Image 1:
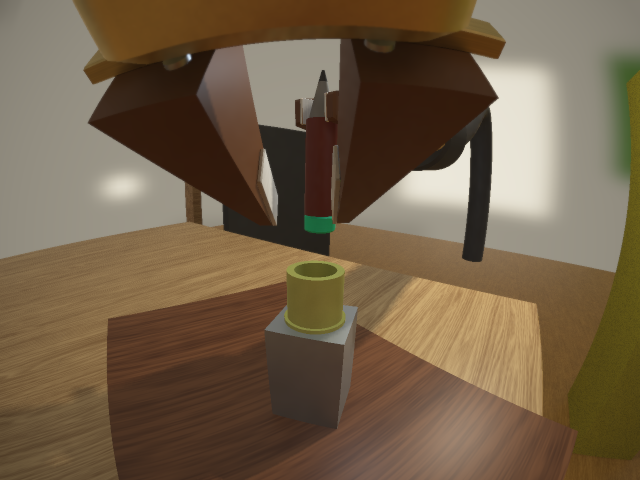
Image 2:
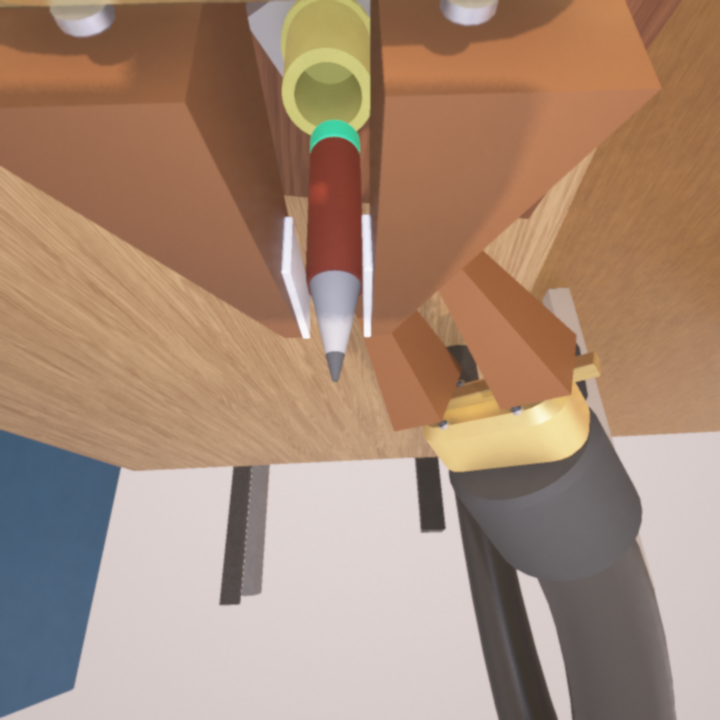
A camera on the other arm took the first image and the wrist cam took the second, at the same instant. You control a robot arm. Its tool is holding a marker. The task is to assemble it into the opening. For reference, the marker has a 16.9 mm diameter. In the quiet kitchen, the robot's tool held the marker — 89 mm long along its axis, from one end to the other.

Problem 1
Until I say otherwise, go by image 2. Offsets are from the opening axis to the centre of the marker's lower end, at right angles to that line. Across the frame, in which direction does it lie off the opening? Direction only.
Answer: right
